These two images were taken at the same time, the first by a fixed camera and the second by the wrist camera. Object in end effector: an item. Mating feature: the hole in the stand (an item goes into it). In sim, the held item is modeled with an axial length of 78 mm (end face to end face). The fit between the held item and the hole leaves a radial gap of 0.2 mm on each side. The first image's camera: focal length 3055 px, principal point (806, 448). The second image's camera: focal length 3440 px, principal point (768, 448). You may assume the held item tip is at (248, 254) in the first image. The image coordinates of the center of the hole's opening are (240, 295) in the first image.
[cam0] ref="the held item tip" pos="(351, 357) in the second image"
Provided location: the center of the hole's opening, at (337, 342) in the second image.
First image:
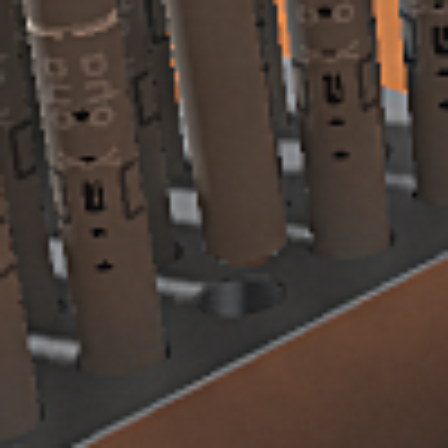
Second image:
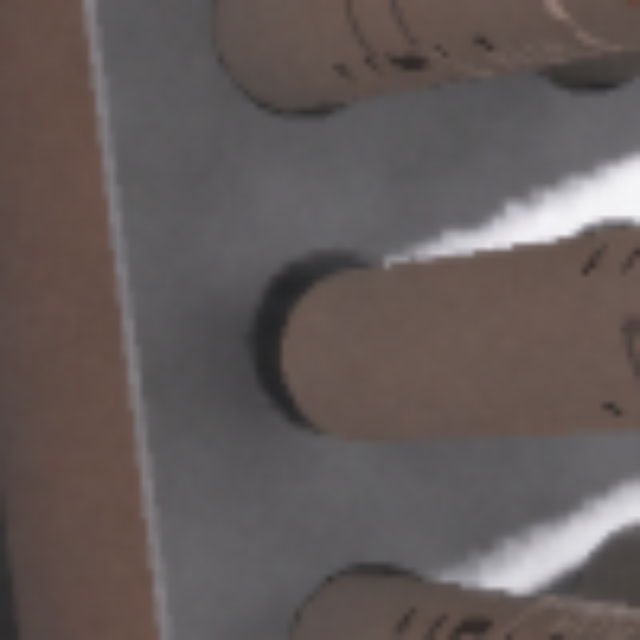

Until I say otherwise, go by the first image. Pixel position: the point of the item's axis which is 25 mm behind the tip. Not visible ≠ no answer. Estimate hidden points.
(214, 40)
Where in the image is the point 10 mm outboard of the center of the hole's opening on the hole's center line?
(230, 211)
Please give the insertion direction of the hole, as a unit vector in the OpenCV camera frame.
[0.02, 0.87, 0.49]
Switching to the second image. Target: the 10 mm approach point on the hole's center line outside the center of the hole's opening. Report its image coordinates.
(412, 341)
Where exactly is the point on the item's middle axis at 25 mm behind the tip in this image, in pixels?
(563, 336)
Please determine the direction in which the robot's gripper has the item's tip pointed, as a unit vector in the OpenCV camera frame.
[-0.49, 0.01, 0.87]
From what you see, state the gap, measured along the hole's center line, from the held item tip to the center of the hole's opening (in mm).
4.9 mm
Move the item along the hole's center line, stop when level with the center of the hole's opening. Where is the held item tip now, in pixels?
(315, 357)
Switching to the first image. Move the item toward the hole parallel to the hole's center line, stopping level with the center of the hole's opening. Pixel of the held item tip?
(253, 295)
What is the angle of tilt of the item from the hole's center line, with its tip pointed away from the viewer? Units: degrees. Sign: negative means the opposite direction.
1
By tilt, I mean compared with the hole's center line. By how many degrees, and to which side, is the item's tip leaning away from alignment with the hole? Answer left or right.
2 degrees, right
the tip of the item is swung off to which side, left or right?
right
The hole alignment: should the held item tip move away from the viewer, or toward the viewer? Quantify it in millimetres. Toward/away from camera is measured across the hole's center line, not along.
Away, 0.6 mm
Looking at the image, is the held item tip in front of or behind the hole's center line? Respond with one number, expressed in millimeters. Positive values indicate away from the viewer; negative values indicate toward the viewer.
-0.6
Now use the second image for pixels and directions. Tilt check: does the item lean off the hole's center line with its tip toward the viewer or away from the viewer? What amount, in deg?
0°
